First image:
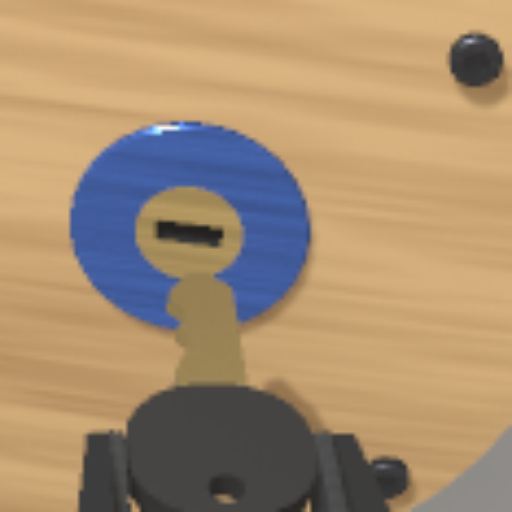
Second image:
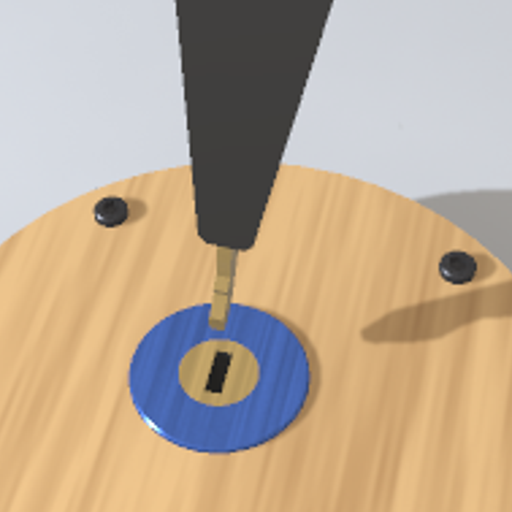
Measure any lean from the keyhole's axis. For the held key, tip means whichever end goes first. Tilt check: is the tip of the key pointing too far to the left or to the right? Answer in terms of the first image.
left
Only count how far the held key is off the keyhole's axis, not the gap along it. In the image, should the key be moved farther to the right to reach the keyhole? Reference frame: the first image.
No
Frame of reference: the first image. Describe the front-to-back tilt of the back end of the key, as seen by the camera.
Leaning away from the camera
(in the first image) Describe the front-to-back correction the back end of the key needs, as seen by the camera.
Leaning toward the camera
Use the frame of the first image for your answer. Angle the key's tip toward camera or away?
away
